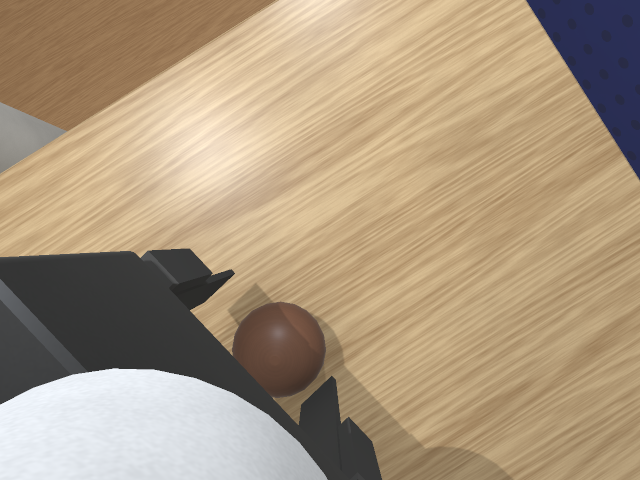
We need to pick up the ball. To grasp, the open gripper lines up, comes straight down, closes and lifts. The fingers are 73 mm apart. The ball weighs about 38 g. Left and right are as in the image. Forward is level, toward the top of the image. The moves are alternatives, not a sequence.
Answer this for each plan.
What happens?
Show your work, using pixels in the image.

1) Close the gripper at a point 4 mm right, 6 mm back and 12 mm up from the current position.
Open fingertips: (223, 303) and (325, 410)
Their height above the table: 42 mm
Way in: clear.
The fingers overlap it by 8 mm from their tips.
They meet a corner or a slope.
That's too steep for friction to hold.
Answer: It slips out of the fingers as they lift.

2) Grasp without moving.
Open fingertips: (220, 287) and (316, 389)
Their height above the table: 29 mm
Way in: clear.
The fingers overlap it by 20 mm from their tips.
Width at the pads: 47 mm
Once gripped, the pads press on it about 10° from head-on.
Weight: about 38 g
Center of mass: (279, 348), 1 mm horizontally from the middle of where it's gripped
The pads can hold that.
Answer: It's held firmly, and lifts cleanly.
